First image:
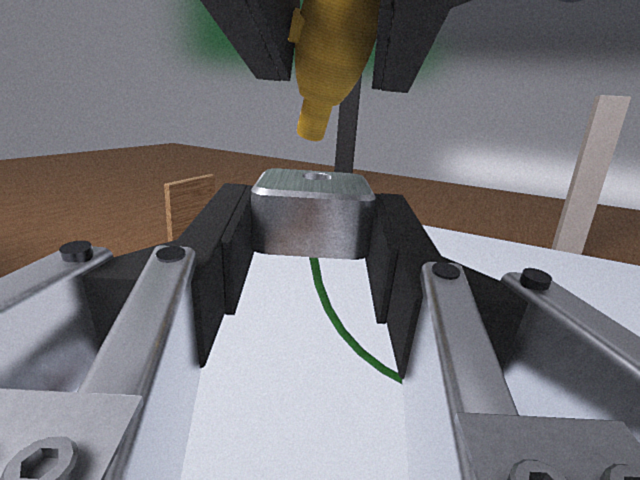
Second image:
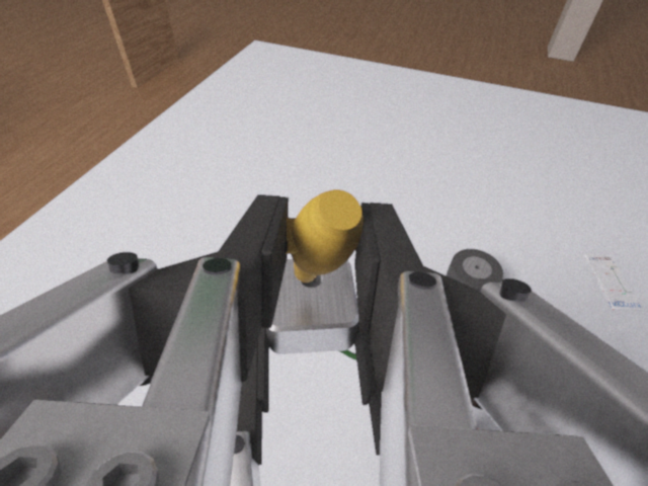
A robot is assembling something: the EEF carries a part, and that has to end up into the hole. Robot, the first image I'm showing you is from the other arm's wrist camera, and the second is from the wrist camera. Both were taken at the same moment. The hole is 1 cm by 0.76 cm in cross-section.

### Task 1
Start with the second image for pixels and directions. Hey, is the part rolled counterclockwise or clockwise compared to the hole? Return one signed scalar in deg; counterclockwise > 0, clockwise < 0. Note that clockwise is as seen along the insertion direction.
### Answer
3

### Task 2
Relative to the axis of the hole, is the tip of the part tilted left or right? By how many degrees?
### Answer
Left, 12°

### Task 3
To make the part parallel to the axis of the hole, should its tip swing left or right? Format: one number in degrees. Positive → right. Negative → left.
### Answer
12

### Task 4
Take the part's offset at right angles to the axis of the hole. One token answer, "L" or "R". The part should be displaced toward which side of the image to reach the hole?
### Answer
R

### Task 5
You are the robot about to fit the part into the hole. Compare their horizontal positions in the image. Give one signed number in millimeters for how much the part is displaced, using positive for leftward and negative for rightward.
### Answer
+2.0 mm

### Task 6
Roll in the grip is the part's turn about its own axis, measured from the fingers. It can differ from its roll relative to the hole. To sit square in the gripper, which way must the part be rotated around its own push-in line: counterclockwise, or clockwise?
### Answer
It must be rotated clockwise, by 9 degrees.

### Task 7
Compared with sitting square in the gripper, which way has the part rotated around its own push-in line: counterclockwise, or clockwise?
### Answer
It has rotated counterclockwise, by 9 degrees.

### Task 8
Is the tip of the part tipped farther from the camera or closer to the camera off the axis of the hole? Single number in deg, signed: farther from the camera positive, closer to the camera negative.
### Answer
18

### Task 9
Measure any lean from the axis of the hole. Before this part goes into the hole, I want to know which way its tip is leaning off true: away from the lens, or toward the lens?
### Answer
Away from the lens

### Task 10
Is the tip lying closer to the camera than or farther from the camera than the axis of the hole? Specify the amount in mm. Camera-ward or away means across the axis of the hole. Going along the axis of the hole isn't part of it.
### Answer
Closer, 6.6 mm
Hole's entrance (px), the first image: [316, 176]
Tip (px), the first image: [310, 132]
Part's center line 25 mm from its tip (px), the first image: [338, 25]
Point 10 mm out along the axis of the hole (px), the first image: [318, 139]
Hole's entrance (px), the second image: [311, 275]
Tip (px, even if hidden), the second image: [304, 268]
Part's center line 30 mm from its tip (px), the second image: [330, 226]
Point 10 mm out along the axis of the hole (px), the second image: [311, 256]
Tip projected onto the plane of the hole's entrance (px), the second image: [305, 291]
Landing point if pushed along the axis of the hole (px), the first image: [307, 180]

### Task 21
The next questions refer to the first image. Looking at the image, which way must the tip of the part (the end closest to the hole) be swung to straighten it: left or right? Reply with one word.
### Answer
right

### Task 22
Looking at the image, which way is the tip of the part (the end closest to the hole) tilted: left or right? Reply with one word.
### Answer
left

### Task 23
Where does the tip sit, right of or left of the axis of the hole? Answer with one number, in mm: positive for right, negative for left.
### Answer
-2.4
